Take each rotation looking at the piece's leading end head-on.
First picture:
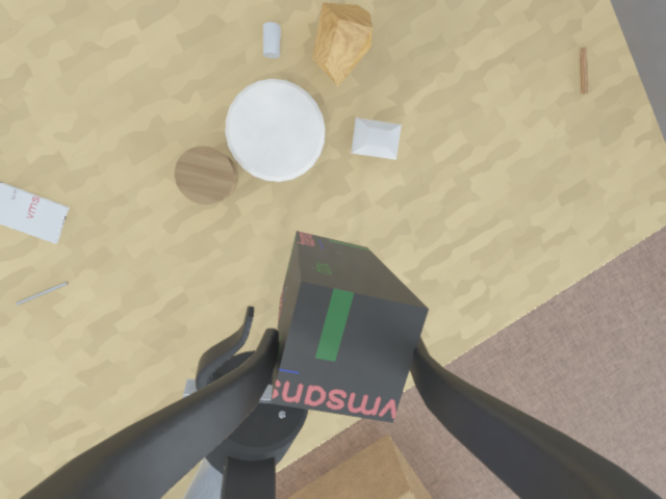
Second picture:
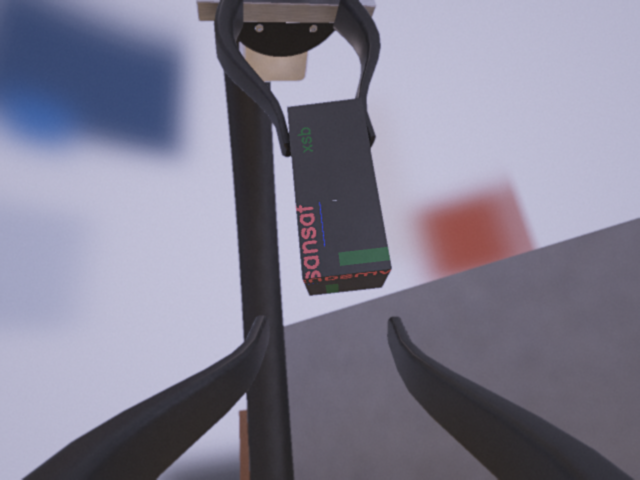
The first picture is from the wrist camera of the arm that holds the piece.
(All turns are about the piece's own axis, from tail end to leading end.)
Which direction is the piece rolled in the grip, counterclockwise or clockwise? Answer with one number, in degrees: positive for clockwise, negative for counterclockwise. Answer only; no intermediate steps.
-15
